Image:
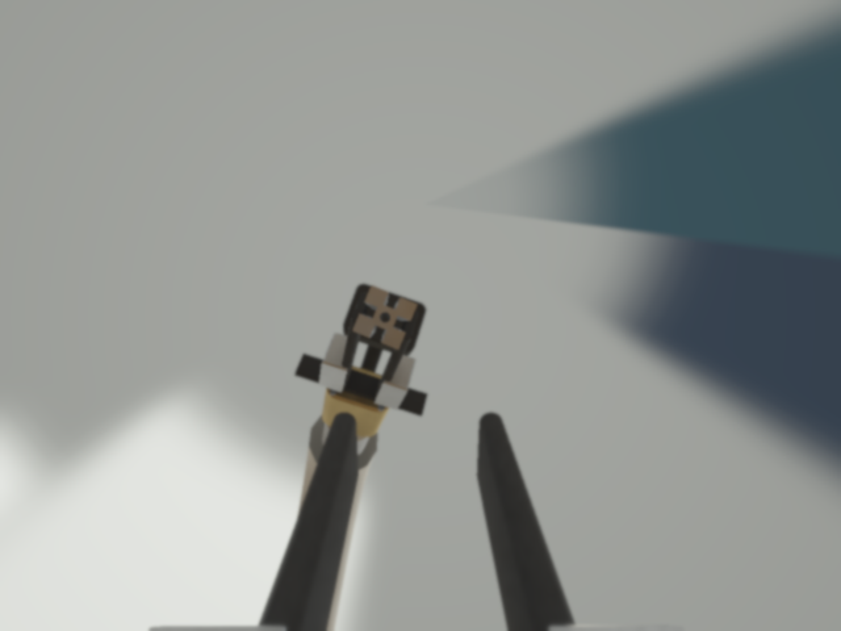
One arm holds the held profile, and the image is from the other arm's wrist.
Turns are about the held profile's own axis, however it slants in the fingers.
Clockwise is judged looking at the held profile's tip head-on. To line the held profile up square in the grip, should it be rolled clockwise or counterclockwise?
Counterclockwise

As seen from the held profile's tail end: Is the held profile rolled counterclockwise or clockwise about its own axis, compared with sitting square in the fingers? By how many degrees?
4.0° counterclockwise
